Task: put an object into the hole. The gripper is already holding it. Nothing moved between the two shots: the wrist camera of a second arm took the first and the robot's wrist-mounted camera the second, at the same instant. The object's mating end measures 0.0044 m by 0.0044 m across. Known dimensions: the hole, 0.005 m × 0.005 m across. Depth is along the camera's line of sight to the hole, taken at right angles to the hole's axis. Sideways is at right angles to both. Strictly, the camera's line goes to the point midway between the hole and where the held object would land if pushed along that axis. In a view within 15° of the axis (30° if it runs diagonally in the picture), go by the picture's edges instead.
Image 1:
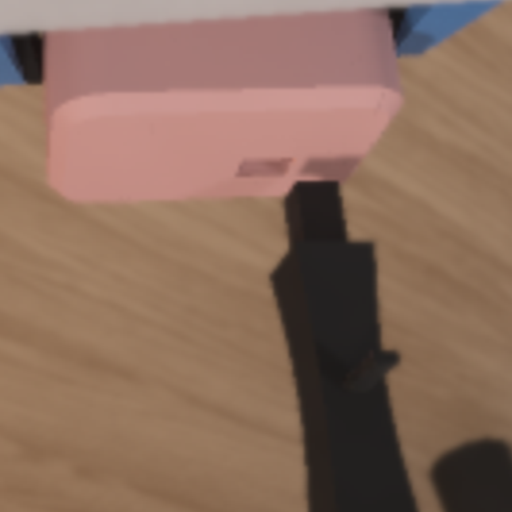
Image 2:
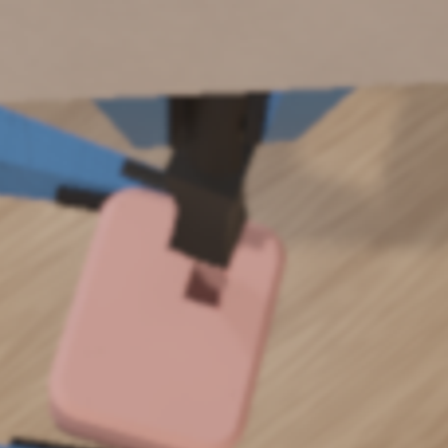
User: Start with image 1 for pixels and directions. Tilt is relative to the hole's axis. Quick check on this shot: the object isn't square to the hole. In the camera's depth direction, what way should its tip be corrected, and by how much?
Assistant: Toward the camera, 6°

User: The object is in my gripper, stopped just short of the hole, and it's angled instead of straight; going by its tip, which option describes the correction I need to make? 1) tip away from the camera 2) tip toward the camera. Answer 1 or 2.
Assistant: 2

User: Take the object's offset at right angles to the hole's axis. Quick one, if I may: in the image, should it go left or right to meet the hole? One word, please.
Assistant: left

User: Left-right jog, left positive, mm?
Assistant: 4 mm

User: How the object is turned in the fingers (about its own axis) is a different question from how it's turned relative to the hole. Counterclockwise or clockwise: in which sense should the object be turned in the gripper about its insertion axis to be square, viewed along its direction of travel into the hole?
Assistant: Counterclockwise

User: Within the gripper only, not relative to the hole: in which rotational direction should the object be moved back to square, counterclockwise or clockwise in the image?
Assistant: Counterclockwise

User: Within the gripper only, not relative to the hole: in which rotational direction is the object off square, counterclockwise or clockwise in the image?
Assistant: Clockwise
